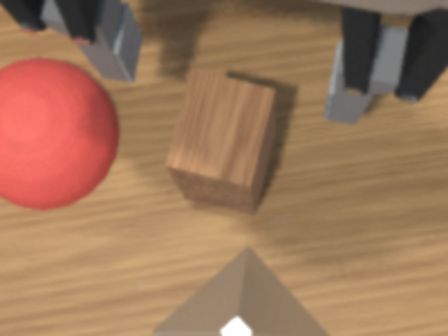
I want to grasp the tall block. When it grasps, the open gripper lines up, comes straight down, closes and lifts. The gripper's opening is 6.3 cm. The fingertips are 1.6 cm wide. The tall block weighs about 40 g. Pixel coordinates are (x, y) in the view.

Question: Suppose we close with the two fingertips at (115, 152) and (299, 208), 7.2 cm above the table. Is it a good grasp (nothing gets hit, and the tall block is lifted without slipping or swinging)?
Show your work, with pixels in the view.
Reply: Way in: clear.
Between the pads: nothing. They close 0.4 cm short of it.
Answer: No
